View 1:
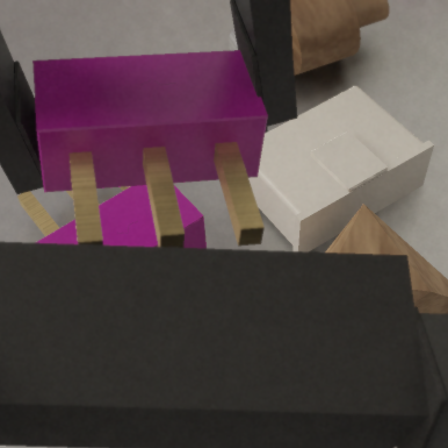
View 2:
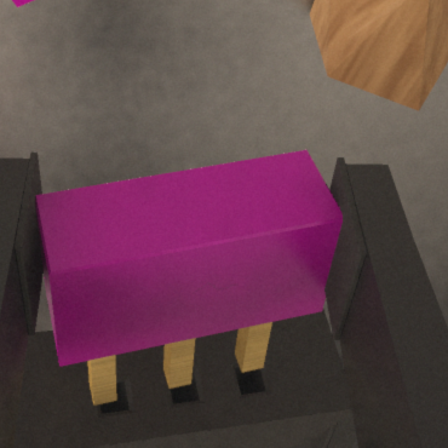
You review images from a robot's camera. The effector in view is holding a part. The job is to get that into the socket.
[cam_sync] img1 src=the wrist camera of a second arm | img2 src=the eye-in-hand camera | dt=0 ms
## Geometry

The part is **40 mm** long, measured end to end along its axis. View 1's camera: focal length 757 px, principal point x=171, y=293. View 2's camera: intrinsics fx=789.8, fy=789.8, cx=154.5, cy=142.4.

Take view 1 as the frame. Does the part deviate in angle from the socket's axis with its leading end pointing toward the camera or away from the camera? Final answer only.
Toward

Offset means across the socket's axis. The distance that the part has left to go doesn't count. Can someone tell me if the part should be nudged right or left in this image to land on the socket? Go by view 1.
It should be nudged right.

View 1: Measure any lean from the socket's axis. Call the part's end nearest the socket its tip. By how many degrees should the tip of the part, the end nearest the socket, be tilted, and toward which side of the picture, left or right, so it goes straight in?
10° to the left

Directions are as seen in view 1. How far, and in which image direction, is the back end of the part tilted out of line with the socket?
10° to the left

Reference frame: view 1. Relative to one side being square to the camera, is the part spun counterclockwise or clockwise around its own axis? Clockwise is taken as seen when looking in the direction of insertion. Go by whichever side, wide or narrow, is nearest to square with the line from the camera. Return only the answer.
Counterclockwise

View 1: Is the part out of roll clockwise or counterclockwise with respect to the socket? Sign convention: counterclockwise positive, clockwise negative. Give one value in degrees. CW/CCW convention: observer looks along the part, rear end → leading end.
1

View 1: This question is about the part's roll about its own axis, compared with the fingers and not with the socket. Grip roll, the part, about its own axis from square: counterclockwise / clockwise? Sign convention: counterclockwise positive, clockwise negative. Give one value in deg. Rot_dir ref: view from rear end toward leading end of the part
15

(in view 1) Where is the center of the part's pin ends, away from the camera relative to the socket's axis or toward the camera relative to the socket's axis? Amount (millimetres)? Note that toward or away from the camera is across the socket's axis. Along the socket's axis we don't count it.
0 mm

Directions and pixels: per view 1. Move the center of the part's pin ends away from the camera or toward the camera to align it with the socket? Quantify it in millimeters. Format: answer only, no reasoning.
0 mm
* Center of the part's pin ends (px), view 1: x=172, y=243
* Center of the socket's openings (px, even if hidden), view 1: x=189, y=273
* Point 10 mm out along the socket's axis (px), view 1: x=189, y=214
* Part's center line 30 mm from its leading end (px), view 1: x=146, y=119
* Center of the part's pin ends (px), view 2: x=177, y=376
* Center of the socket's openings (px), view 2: x=184, y=386
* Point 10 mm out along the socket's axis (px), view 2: x=201, y=365
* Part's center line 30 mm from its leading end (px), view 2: x=185, y=256
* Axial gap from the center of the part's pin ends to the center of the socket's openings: 5 mm
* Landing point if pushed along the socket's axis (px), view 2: x=169, y=386
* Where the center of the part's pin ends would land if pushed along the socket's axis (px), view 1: x=171, y=273
